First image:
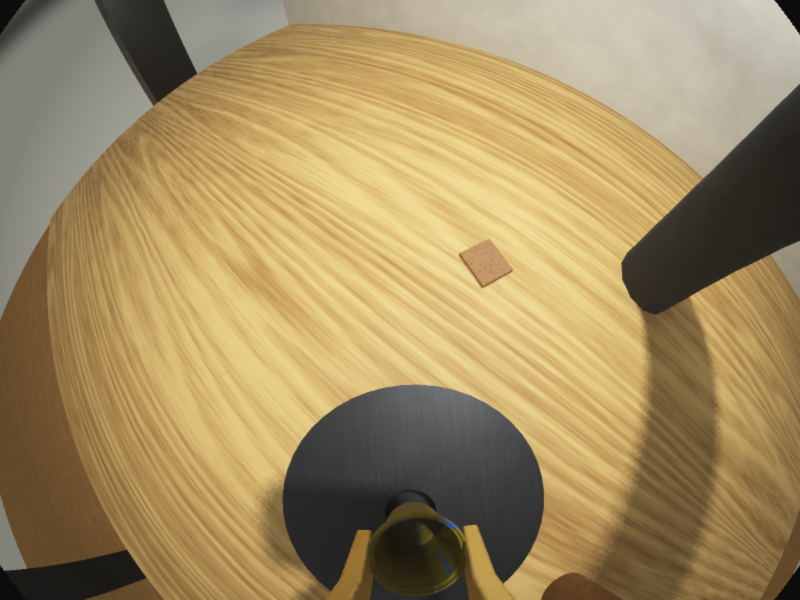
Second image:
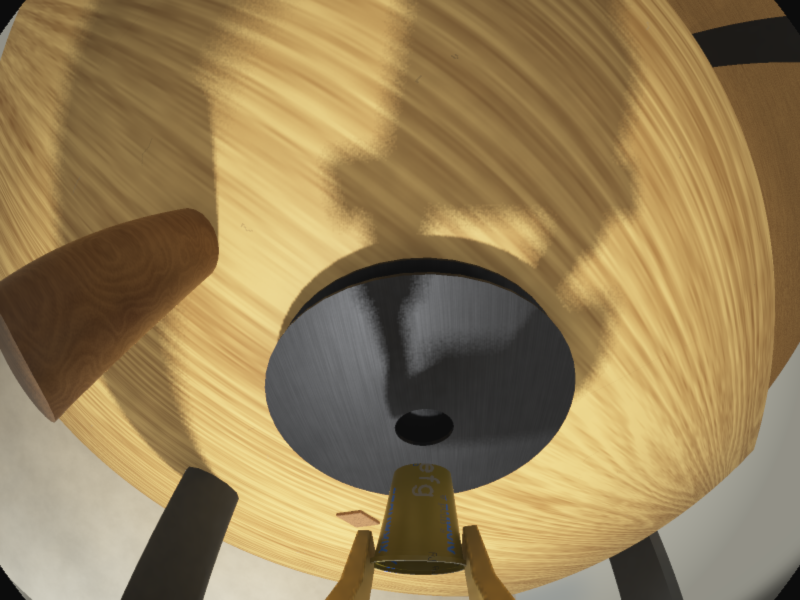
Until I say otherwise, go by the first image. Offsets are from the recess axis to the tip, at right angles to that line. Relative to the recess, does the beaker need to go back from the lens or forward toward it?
Back from the lens, 2.2 mm.
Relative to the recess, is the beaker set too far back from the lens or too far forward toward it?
Too far forward toward the lens, 2.2 mm.
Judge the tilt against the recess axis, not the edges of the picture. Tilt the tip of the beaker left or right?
Right
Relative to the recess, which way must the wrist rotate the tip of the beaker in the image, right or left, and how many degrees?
Right, 3 degrees
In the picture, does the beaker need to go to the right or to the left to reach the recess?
It needs to go to the left.
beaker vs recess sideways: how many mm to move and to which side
1.5 mm, left
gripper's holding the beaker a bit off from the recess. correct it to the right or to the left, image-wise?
to the left
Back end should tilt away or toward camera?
away
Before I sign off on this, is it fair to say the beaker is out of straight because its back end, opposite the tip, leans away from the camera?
No
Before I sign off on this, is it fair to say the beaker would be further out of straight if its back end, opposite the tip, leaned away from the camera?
No
